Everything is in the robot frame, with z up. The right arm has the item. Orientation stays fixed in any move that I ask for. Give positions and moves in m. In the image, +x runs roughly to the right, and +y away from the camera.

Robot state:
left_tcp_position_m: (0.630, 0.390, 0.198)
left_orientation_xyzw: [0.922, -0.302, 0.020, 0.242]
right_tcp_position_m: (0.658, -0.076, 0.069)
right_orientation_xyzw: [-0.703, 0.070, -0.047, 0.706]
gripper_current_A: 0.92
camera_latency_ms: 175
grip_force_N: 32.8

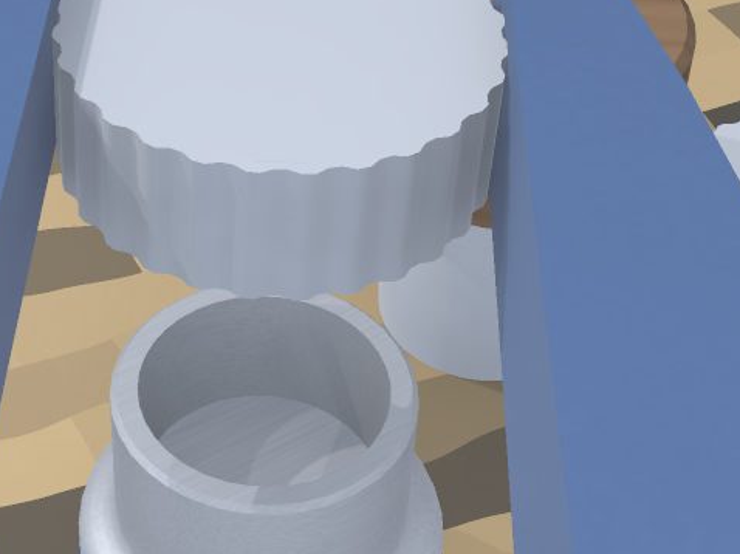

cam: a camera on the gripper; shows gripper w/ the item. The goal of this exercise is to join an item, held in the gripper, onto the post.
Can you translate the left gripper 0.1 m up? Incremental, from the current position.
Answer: (0.000, 0.000, 0.100)
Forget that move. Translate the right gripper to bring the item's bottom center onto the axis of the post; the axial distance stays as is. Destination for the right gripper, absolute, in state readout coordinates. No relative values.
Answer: (0.658, -0.076, 0.069)
